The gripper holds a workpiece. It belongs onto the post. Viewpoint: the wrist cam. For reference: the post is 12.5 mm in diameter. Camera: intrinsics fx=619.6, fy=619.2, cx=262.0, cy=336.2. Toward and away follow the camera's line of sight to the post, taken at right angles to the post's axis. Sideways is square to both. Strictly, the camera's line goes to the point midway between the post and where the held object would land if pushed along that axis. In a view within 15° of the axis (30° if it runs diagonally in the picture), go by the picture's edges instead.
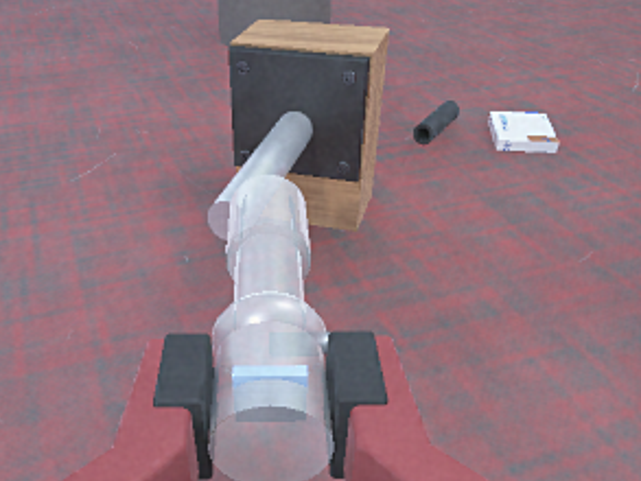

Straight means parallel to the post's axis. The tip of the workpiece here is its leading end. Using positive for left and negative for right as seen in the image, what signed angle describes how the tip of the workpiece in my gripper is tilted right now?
15.4°
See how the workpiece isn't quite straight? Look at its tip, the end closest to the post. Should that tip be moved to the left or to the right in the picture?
Right
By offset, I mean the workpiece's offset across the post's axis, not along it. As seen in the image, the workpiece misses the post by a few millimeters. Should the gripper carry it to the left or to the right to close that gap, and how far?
To the left, 6.6 mm
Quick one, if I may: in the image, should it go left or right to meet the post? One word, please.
left
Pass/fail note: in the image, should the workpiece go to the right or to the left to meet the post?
To the left
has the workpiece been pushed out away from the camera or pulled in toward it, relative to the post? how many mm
pulled in toward the camera, 14.1 mm
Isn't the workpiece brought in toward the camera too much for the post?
Yes
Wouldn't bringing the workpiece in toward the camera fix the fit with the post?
No
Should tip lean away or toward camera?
toward
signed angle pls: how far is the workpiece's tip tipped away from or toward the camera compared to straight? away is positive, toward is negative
+10.2°
